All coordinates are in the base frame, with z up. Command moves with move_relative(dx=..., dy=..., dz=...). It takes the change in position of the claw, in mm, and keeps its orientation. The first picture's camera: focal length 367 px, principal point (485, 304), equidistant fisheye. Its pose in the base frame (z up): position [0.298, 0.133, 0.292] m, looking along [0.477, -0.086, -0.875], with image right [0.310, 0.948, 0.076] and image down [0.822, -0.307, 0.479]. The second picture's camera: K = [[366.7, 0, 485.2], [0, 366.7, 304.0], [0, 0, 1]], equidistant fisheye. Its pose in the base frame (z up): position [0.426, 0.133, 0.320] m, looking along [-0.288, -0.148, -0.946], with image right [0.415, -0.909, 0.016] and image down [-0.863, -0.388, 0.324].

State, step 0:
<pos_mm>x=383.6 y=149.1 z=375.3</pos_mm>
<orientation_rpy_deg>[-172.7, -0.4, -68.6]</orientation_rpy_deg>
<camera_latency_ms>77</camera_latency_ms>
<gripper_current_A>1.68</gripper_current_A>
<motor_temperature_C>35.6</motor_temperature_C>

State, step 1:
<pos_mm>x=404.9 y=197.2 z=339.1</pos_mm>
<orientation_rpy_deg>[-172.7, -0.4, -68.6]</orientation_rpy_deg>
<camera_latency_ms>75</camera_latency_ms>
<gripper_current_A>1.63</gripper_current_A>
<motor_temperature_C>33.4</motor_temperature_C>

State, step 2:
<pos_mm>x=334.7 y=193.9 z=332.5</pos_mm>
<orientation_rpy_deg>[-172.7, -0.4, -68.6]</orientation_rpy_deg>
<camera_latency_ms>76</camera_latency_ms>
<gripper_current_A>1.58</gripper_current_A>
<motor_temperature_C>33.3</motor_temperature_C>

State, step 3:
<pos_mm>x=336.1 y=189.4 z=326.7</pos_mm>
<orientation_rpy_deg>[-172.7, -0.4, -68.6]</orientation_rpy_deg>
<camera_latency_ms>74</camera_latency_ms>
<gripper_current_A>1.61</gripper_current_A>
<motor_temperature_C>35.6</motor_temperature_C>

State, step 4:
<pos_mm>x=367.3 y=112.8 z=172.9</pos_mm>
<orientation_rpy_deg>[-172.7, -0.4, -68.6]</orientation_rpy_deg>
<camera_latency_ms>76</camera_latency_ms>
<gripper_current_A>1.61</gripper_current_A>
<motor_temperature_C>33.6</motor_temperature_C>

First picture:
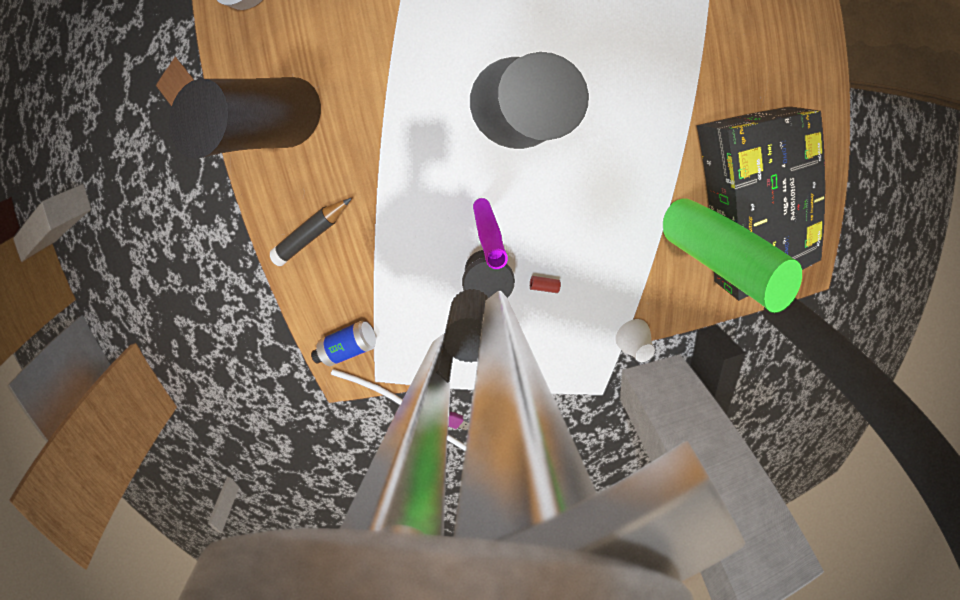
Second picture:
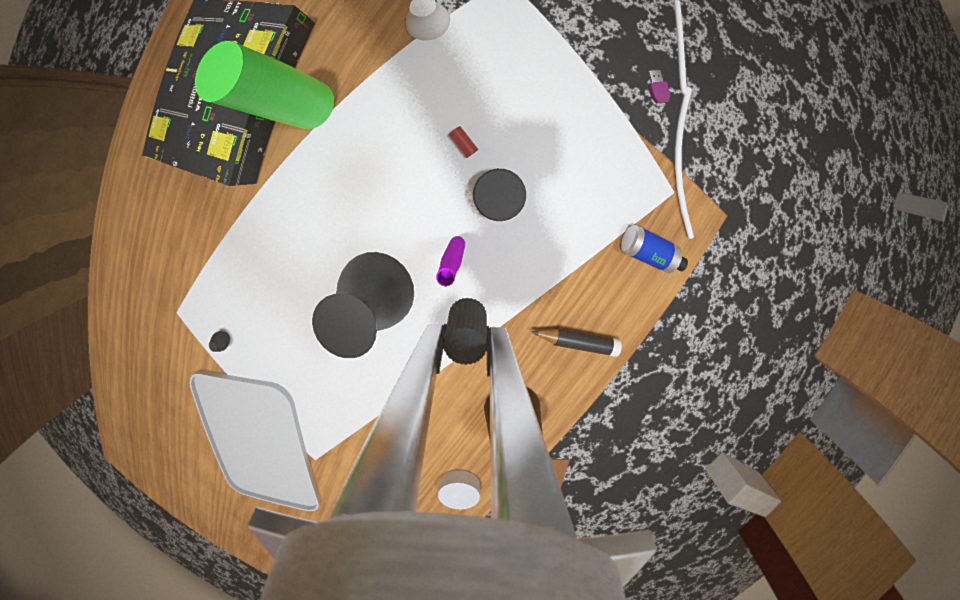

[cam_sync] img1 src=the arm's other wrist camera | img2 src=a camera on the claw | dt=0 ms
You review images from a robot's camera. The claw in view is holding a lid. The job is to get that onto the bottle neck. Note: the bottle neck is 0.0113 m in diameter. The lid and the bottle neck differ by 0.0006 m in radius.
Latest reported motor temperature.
33.6 C
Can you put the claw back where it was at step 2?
move_relative(dx=-32.6, dy=81.1, dz=159.6)
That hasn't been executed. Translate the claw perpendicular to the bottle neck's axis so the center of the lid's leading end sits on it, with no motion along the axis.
move_relative(dx=0.3, dy=15.5, dz=0.0)
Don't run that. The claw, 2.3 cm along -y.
move_relative(dx=0.0, dy=-23.0, dz=0.0)
